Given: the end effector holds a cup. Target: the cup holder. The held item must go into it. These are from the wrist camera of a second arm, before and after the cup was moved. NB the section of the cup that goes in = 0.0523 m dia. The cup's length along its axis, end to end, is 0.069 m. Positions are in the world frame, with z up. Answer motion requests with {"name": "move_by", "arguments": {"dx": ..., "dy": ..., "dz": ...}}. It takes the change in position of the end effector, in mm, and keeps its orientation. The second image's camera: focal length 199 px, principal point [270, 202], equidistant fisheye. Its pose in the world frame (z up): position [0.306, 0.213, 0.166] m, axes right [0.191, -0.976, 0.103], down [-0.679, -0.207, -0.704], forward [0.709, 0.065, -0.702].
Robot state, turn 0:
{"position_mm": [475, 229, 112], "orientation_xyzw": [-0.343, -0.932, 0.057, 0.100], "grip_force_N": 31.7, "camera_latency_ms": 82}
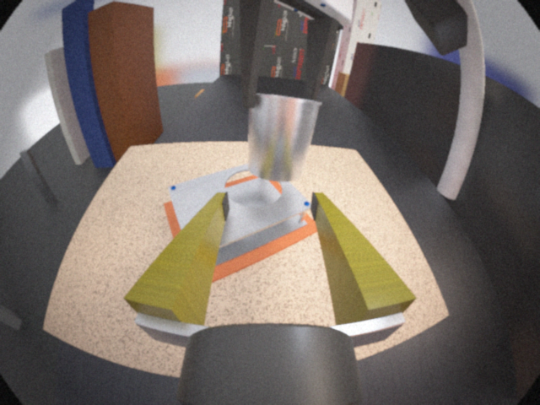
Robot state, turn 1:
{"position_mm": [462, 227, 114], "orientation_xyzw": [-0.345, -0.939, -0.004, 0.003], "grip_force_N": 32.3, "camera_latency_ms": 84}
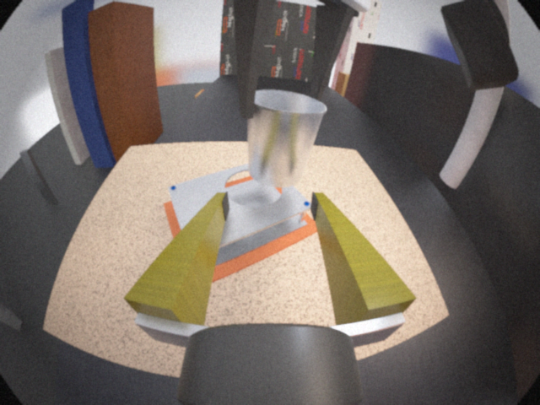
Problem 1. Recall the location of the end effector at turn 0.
[475, 229, 112]

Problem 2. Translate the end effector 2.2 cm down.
{"name": "move_by", "arguments": {"dx": 0, "dy": 0, "dz": -22}}
